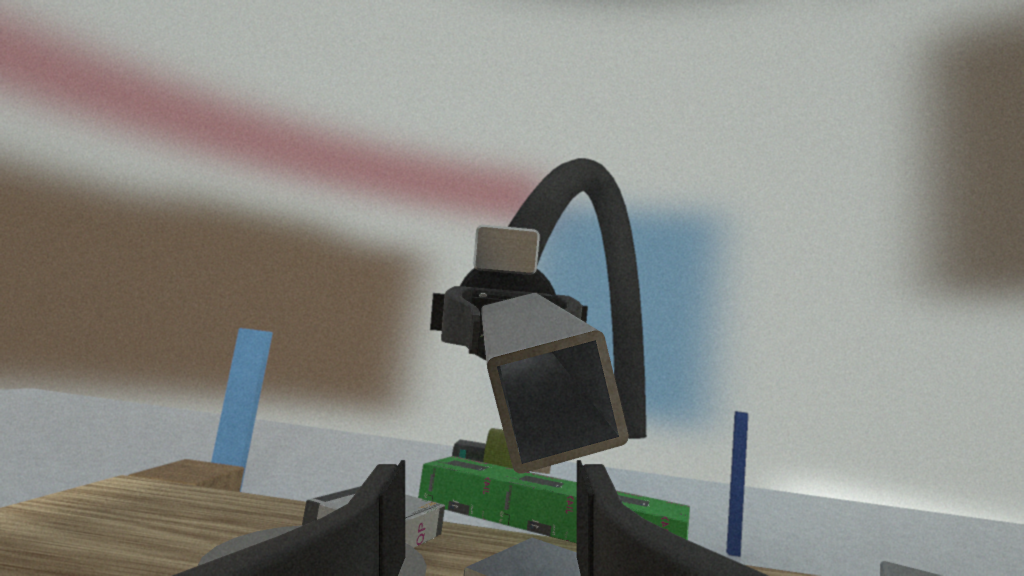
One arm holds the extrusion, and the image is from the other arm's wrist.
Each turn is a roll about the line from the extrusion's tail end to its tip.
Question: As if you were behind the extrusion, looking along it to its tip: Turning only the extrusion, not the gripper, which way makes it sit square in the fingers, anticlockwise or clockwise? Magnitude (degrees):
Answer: anticlockwise, 19 degrees
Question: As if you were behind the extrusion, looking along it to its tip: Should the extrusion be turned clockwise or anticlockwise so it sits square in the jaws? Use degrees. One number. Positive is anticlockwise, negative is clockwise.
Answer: +19
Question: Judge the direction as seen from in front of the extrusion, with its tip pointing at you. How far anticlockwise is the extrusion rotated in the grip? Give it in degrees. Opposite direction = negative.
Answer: +19
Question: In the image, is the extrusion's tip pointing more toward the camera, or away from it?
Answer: toward
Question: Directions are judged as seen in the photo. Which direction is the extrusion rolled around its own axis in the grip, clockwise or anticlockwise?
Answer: anticlockwise
